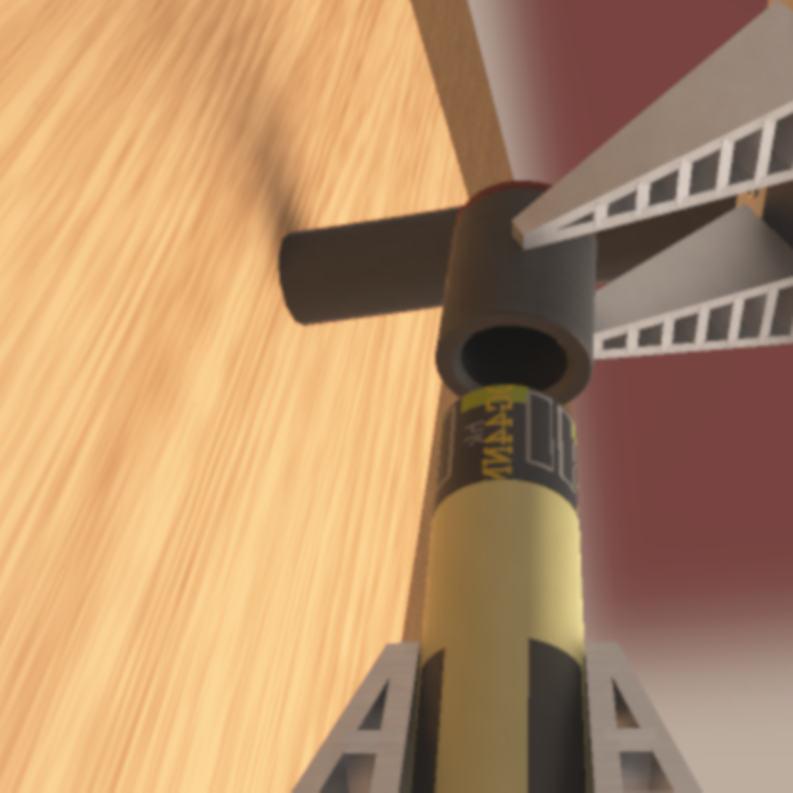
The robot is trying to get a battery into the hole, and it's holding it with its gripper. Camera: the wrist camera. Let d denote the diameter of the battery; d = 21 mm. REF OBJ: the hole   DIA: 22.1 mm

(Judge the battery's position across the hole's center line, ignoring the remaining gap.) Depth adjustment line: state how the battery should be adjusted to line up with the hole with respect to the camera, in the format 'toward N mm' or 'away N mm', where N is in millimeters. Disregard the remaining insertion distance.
away 33.4 mm
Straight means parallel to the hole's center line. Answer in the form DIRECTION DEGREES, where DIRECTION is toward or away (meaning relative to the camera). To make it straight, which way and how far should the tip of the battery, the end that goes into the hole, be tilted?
toward 6
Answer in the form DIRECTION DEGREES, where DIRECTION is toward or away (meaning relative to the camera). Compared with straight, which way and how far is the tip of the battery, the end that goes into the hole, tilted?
away 6
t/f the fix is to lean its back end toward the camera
false
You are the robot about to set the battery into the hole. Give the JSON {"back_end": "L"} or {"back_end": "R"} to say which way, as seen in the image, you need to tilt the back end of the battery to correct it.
{"back_end": "L"}
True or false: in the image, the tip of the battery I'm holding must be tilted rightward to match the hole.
True
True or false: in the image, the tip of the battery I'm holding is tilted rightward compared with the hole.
False
